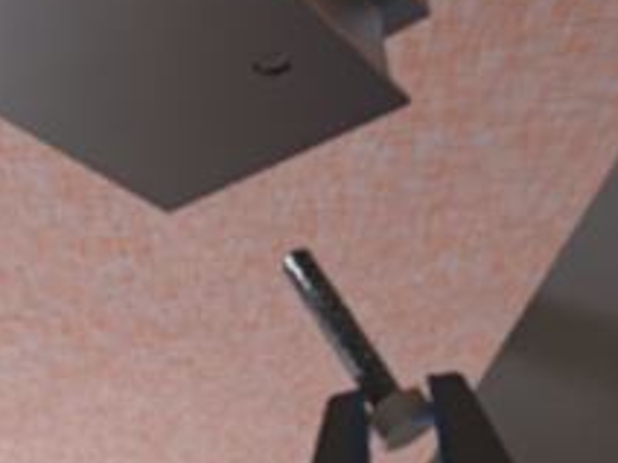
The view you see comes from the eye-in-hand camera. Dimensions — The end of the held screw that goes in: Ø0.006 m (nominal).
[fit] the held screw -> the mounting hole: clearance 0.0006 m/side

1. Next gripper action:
Swing the held screw's back end 23° left and 4° away from the camera, pivoting on its tip. Shift the held screw 1 mm away from the camera. Then slide it straight in.
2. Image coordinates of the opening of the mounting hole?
(272, 64)
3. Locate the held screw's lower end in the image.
(295, 258)
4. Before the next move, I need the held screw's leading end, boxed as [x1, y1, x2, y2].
[279, 246, 310, 270]
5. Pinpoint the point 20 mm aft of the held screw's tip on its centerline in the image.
(355, 351)
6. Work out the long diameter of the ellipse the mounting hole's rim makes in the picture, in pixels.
40
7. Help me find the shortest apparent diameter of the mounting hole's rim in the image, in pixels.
25
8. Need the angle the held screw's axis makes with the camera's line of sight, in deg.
62
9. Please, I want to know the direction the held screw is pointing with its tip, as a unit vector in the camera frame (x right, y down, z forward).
[-0.46, -0.78, 0.42]
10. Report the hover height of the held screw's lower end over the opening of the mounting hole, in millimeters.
40
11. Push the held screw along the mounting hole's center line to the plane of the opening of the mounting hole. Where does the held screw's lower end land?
(270, 61)
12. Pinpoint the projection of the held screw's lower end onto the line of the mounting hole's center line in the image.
(296, 260)
